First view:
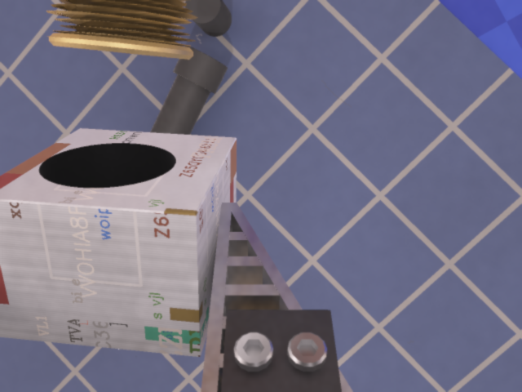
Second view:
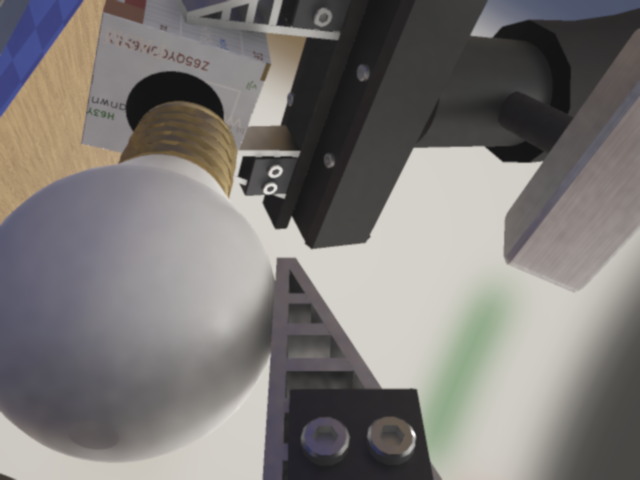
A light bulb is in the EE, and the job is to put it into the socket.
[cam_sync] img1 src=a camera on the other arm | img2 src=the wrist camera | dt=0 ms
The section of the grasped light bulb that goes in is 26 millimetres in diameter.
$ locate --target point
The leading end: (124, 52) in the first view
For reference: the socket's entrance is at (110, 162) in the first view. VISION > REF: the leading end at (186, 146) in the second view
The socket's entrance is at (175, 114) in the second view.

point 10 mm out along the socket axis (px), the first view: (104, 115)
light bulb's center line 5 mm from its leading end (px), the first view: (124, 23)
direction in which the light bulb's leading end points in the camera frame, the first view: [-0.10, 0.96, 0.26]
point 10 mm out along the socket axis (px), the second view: (174, 135)
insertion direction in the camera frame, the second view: [-0.15, -0.70, 0.70]
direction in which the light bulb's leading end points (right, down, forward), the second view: [-0.02, -0.63, 0.78]
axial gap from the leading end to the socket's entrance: 22.4 mm
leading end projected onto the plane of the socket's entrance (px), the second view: (187, 99)
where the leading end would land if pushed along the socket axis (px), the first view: (133, 167)
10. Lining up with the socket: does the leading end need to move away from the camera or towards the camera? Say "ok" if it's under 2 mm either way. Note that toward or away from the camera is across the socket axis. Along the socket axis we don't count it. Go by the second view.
away
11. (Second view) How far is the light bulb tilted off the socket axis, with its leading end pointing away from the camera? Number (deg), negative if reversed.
5
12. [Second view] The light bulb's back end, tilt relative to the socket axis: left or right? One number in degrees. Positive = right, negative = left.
-8
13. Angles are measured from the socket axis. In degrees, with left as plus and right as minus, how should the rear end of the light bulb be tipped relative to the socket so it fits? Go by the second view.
-8°
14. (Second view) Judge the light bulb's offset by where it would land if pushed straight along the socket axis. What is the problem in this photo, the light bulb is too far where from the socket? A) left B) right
B
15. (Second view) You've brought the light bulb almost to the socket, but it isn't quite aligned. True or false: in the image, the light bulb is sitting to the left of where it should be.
False
